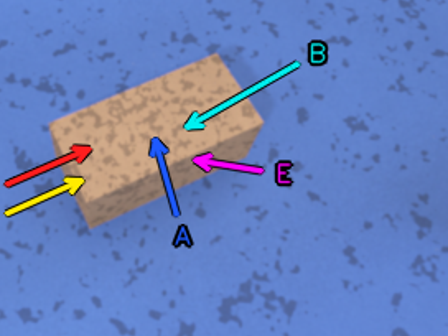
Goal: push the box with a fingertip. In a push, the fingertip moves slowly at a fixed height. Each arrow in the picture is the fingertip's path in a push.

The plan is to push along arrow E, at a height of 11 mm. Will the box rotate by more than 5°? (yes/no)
yes
